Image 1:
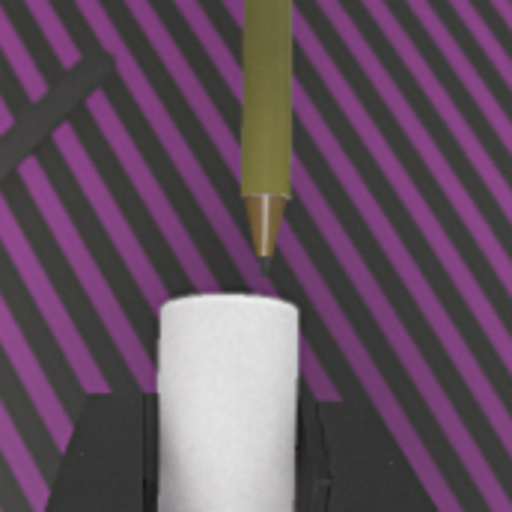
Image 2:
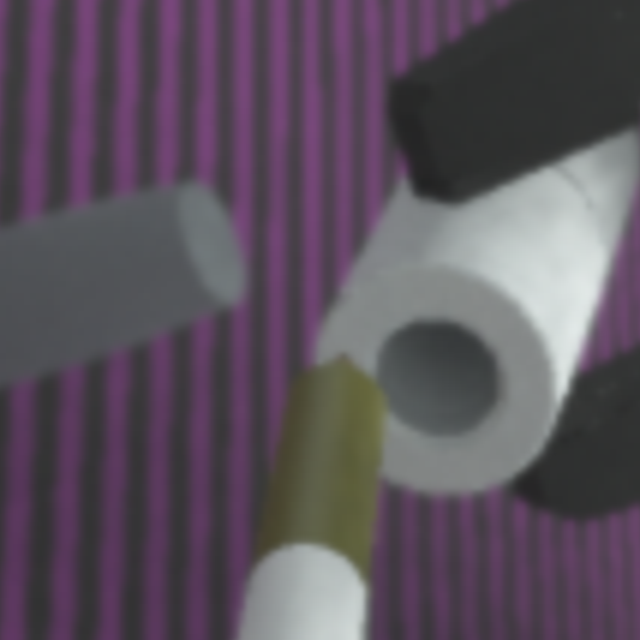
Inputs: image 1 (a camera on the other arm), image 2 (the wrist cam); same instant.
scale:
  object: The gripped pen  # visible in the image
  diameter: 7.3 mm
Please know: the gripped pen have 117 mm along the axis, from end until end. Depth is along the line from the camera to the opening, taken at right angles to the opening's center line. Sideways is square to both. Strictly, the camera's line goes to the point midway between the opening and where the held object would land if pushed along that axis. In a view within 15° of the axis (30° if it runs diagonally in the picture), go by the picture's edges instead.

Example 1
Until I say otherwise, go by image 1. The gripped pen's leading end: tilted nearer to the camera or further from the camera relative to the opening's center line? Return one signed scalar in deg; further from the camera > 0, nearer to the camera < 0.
8

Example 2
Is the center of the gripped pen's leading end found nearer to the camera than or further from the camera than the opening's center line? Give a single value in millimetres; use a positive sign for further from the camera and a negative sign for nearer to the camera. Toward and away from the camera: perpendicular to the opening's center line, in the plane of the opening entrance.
5.1

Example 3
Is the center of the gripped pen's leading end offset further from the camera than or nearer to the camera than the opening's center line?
further

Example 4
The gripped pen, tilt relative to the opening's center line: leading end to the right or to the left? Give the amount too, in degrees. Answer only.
0°

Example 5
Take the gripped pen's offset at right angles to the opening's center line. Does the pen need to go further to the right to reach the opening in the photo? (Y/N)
N

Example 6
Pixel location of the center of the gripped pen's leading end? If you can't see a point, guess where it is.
[263, 276]

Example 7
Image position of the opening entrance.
[229, 308]

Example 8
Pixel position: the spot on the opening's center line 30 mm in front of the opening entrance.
[233, 107]

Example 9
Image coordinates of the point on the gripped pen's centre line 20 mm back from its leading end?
[266, 141]

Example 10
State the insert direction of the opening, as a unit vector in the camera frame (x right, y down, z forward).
[-0.05, 0.94, -0.35]

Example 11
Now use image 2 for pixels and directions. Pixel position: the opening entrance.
[436, 382]

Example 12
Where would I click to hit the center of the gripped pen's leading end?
[344, 357]

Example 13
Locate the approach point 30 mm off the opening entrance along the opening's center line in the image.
[368, 534]

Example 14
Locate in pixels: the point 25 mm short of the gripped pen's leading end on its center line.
[325, 475]

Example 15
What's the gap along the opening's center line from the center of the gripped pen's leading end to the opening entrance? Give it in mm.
5.8 mm

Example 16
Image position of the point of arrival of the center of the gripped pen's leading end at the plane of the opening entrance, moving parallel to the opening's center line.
[358, 331]

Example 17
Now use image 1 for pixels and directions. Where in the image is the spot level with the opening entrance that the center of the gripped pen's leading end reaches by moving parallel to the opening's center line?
[262, 316]
